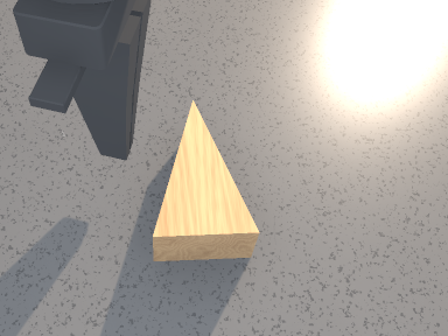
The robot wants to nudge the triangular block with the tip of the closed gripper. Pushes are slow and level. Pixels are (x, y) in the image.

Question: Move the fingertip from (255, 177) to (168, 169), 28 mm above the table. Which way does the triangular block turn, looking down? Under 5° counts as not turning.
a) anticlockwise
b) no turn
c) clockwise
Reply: a
